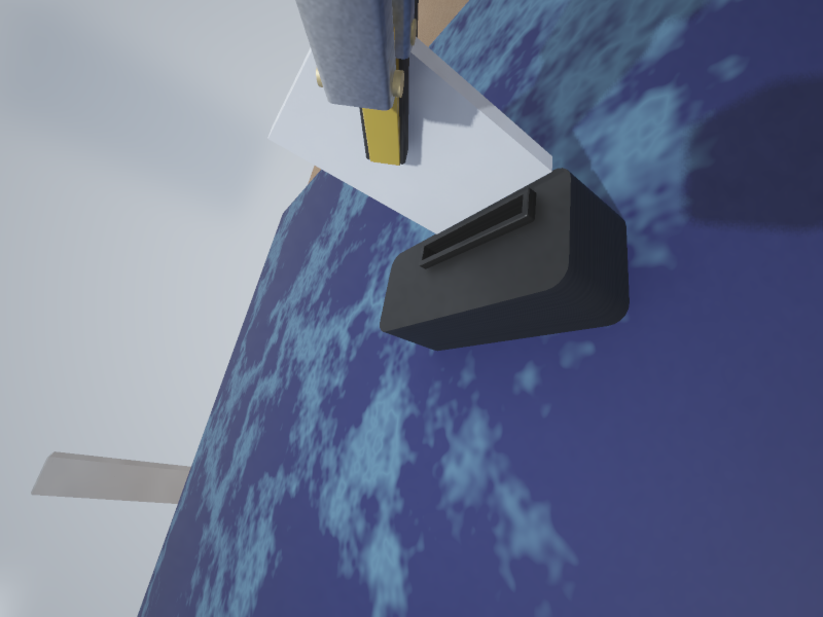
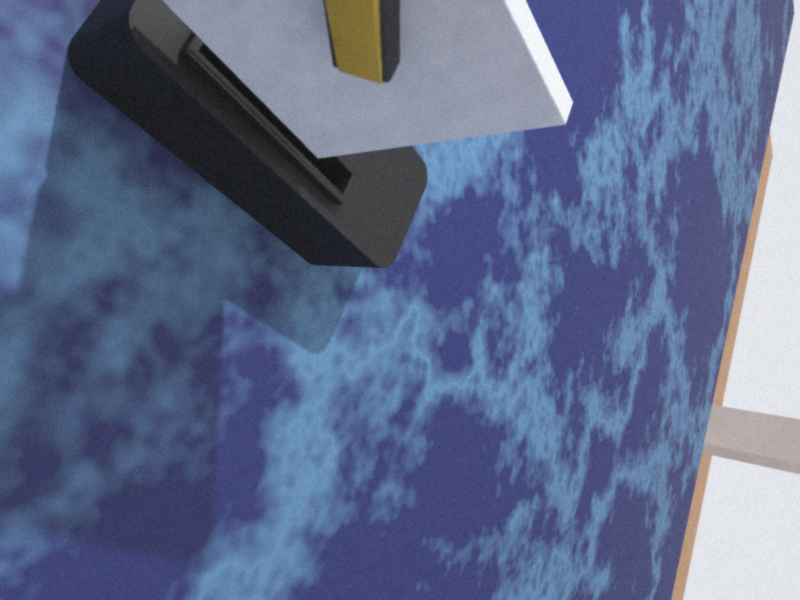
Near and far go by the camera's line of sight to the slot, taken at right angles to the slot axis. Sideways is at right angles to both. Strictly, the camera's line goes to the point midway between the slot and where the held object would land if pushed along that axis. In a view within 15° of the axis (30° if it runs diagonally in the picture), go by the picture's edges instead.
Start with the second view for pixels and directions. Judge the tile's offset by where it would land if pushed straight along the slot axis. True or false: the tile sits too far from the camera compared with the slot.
False

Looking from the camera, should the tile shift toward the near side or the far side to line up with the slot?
Far side

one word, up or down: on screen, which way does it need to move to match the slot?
down

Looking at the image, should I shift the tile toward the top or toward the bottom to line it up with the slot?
Shift it toward the bottom of the image.
